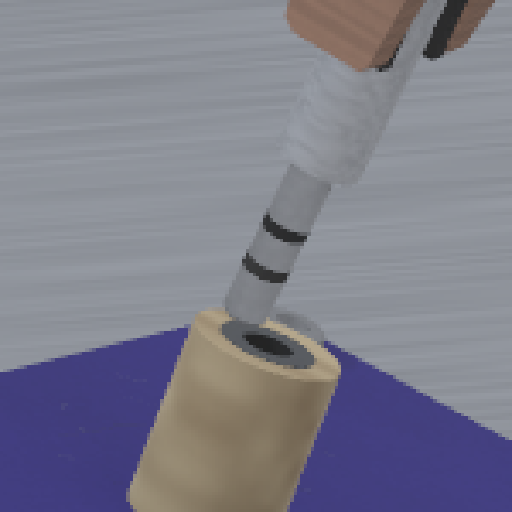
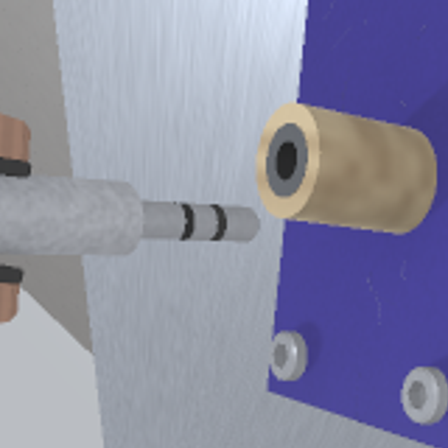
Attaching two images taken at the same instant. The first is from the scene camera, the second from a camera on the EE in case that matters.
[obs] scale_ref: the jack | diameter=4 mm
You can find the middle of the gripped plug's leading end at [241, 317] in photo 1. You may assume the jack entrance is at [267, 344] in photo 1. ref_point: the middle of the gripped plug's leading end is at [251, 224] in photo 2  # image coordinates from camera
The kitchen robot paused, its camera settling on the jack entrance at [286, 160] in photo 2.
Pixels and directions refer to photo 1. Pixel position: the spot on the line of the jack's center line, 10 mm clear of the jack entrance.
[313, 226]
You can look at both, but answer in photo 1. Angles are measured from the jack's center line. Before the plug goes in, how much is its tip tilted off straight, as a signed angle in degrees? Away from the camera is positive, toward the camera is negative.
+6°
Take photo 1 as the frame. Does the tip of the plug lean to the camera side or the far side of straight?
It leans to the far side, by 6°.
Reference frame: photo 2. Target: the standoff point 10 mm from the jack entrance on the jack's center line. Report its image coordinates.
[195, 144]
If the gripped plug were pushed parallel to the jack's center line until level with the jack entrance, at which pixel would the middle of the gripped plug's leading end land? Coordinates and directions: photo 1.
[226, 357]
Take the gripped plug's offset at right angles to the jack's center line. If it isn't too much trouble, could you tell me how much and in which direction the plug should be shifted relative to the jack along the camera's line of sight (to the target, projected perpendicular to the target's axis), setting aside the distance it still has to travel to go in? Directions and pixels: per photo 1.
6.4 mm away from the camera
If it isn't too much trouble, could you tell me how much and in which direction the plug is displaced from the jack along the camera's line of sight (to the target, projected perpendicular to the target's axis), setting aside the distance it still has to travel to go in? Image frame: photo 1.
6.4 mm toward the camera
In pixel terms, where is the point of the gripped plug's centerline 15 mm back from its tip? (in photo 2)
[112, 218]
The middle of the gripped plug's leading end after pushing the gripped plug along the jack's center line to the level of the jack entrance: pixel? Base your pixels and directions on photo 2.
[280, 228]
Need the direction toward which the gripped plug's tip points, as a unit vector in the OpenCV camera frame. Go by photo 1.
[-0.42, 0.80, 0.42]
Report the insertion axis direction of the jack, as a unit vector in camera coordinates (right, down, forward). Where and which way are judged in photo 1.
[-0.36, 0.87, 0.33]
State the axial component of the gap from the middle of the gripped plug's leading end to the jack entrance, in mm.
3.4
